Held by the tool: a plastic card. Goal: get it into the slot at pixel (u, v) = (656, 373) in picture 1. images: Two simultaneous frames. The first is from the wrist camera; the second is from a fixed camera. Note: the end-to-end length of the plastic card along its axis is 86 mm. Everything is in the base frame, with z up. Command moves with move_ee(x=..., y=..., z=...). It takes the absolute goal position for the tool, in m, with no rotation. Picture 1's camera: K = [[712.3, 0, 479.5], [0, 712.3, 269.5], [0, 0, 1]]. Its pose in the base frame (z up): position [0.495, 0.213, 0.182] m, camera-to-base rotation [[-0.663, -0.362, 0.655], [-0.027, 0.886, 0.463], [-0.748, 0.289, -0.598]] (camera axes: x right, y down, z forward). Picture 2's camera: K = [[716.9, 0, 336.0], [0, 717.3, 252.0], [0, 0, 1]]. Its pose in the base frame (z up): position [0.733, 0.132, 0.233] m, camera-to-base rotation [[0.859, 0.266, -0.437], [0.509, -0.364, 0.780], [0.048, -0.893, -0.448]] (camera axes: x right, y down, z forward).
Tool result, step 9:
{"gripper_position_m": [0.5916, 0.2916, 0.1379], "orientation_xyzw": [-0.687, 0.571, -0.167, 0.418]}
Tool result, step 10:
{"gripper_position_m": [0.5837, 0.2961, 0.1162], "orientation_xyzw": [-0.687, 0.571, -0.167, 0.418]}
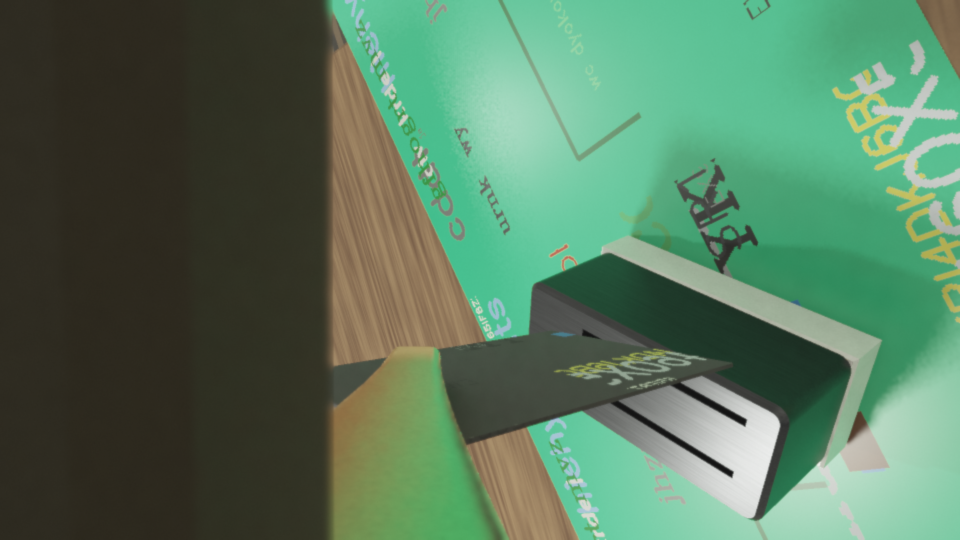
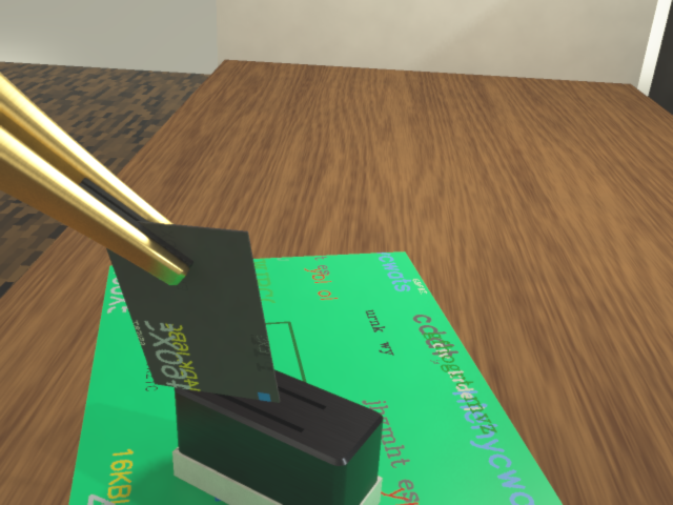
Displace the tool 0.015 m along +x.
move_ee(x=0.5987, y=0.2961, z=0.1162)
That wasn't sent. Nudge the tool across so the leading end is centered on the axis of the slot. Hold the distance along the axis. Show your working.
Now at [0.5837, 0.2961, 0.1162]
Move by [0.0026, 0.0181, 0.0000]
x: 0.5837 + 0.0026 = 0.5863
y: 0.2961 + 0.0181 = 0.3142
z: 0.1162 + 0.0000 = 0.1162
Answer: move_ee(x=0.5863, y=0.3142, z=0.1162)
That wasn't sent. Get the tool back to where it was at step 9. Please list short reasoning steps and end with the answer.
Now at [0.5837, 0.2961, 0.1162]
Move by [0.0079, -0.0045, 0.0217]
x: 0.5837 + 0.0079 = 0.5916
y: 0.2961 - 0.0045 = 0.2916
z: 0.1162 + 0.0217 = 0.1379
Answer: move_ee(x=0.5916, y=0.2916, z=0.1379)
